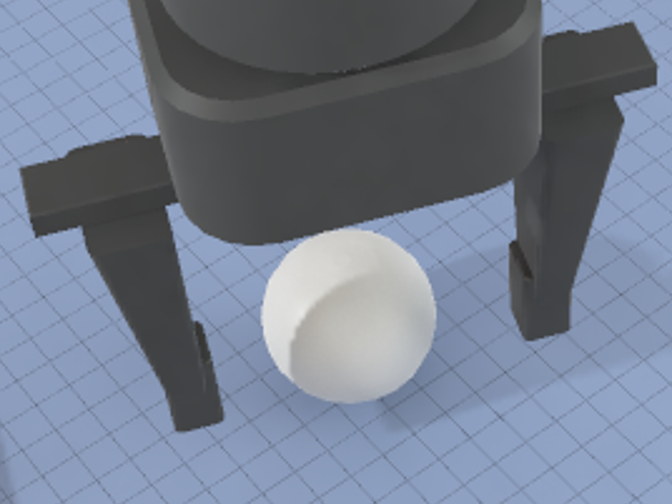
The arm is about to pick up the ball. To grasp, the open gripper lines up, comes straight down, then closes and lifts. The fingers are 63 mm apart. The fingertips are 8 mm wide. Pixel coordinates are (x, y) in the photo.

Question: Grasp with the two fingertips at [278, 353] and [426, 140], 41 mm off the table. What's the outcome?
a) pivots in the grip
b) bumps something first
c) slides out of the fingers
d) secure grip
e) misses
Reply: e
